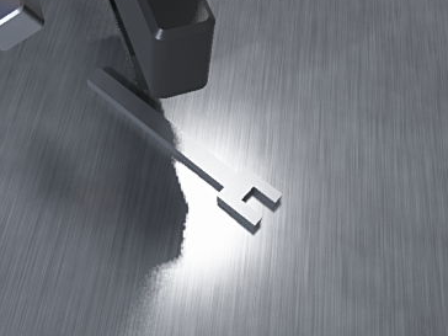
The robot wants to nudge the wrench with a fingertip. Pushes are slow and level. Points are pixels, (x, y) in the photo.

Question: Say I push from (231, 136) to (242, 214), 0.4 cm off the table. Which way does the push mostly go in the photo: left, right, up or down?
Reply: down

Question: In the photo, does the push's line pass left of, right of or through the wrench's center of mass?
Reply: Right of it

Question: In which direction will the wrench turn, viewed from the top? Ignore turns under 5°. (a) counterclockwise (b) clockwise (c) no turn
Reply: b
